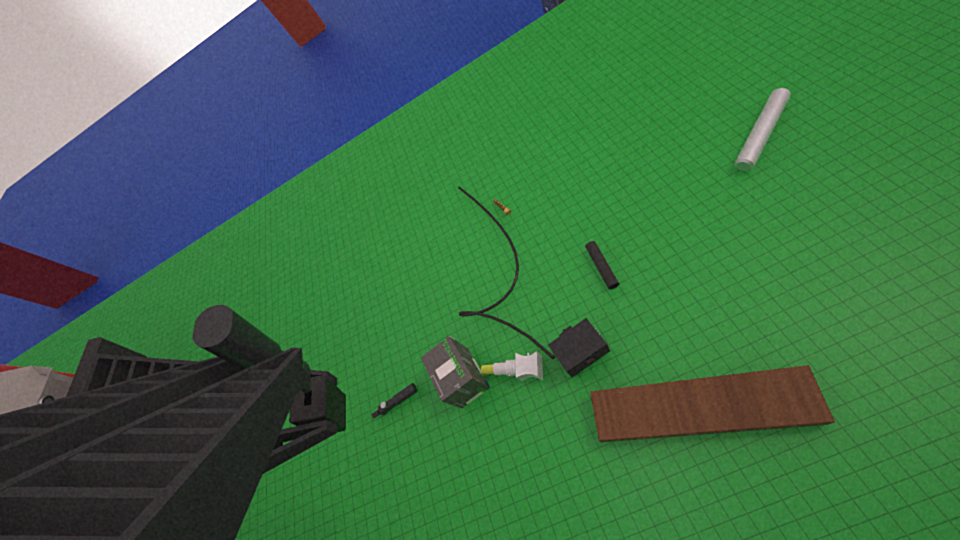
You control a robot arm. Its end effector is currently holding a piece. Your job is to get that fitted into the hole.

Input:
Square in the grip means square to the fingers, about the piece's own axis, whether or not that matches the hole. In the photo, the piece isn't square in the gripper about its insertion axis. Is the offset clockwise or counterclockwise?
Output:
Counterclockwise
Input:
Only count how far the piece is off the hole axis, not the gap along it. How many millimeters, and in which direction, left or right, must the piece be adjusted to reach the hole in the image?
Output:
2.7 mm, left
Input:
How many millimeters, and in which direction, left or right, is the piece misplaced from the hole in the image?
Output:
2.7 mm, right
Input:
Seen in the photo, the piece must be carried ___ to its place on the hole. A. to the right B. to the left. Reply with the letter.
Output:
B
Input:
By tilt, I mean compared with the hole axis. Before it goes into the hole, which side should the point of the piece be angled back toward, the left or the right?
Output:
It should be angled back toward the left.
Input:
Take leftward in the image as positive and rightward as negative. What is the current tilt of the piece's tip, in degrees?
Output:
-2°
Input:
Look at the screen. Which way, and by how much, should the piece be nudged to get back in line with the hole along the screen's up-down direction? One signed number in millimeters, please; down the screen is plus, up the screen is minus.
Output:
+1.9 mm
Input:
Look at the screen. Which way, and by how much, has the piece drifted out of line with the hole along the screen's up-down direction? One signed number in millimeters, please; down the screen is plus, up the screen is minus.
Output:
-1.9 mm
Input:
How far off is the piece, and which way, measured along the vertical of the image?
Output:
1.9 mm toward the top
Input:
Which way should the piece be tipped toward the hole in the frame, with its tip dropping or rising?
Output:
dropping
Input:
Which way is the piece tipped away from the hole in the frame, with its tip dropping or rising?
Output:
rising
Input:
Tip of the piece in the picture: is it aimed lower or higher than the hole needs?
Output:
higher
